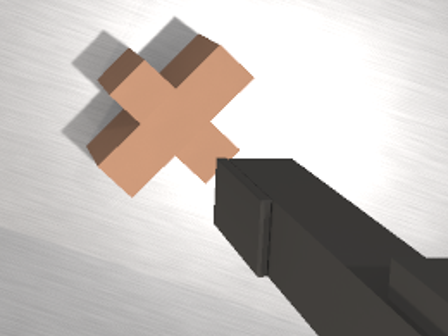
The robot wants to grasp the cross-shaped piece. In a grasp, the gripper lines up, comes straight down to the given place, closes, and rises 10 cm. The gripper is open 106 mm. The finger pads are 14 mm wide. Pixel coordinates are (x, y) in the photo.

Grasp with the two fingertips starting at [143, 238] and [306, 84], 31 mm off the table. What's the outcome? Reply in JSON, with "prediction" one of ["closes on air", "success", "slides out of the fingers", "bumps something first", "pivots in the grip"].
{"prediction": "closes on air"}
